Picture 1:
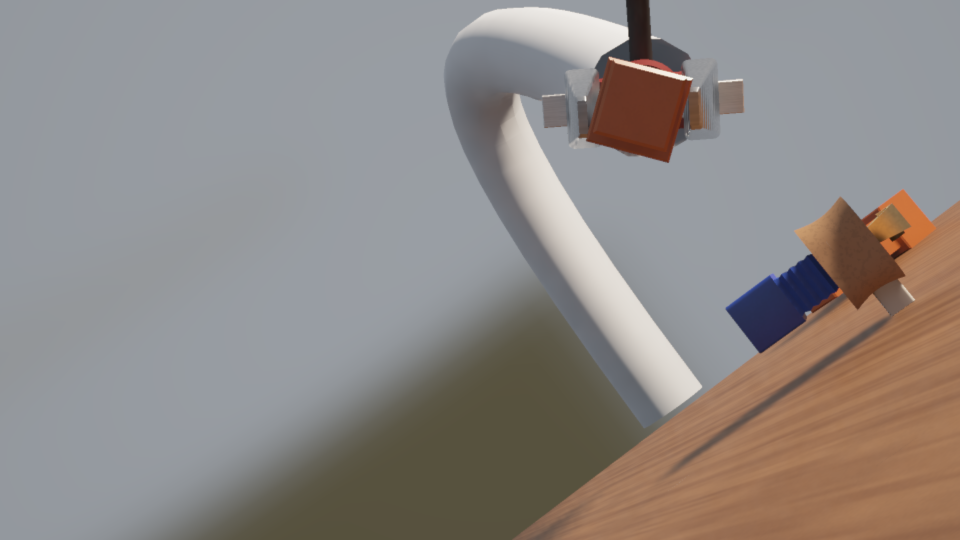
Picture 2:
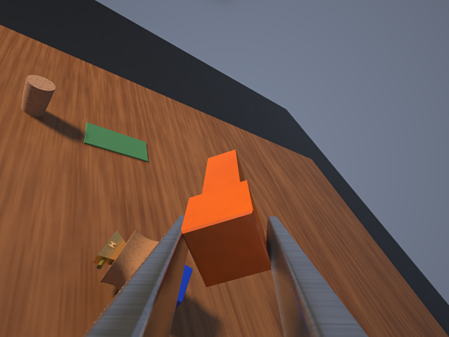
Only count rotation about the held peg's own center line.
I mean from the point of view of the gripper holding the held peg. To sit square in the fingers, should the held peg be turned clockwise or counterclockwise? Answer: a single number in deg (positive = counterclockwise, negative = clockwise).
-19

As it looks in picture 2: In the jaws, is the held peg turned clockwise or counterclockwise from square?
counterclockwise

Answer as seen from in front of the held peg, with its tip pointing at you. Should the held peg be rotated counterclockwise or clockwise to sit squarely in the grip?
counterclockwise

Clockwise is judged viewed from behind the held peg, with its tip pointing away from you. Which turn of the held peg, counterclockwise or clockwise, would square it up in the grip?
clockwise
